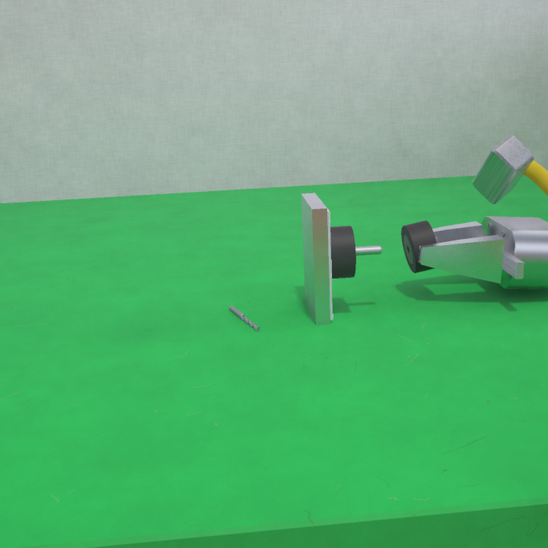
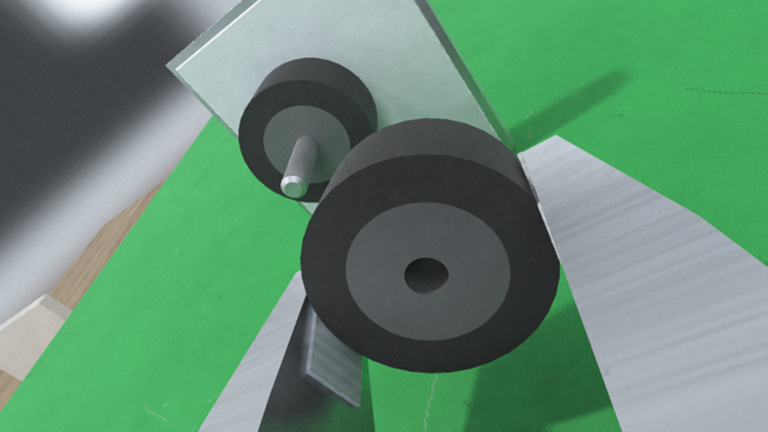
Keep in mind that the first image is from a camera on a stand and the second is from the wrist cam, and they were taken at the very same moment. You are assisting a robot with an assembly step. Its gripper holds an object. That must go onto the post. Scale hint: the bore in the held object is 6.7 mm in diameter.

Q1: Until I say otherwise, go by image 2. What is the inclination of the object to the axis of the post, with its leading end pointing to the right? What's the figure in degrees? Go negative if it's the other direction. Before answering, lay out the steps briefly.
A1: Leading end at (429, 220)
10 mm back along its center line: (427, 247)
If it were straight, that would be at (432, 255)
The difference has a component of 6.1 px to the left
At about 5.95 px/mm, that's 6.1 / 5.95 = 1.0 mm
Its rear end leans asin(1.0 / 10) = 6° that way, so its leading end points to the right
So: 6

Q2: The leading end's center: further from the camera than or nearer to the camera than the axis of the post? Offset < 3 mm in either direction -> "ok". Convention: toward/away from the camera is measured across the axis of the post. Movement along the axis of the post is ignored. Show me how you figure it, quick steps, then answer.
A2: Image 2: leading end at (429, 220), post at (293, 189)
Image 1: leading end at (408, 249), post at (381, 249)
Let g be the gap along the axis, d the offset away from image 2's camera, and s the offset to the right in image 2
s ≈ 29.1 mm
In image 2 it looks -2.4 mm out along the axis: 0.57 g + 0.8 d - 0.17 s = -2.4
In image 1 it looks 20.9 mm out along the axis: 0.98 g + 0.09 d - 0.16 s = 20.9
Solving: g = 27.6 mm, d = -16.5 mm
So: nearer

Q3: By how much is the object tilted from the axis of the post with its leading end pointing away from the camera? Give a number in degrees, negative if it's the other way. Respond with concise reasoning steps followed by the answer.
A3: Leading end at (429, 220)
10 mm back along its center line: (427, 247)
If it were straight, that would be at (432, 255)
The difference has a component of 6.9 px nearer to the camera
At about 4.71 px/mm, that's 6.9 / 4.71 = 1.5 mm
Its rear end leans asin(1.5 / 10) = 9° that way, so its leading end points further from the camera
So: 9
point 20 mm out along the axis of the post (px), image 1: (408, 248)
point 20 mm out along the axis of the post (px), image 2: (276, 240)
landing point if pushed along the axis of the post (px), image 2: (423, 149)
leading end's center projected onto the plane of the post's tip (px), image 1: (373, 251)

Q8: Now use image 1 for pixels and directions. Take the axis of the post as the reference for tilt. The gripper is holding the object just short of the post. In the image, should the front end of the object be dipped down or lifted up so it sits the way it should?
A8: up
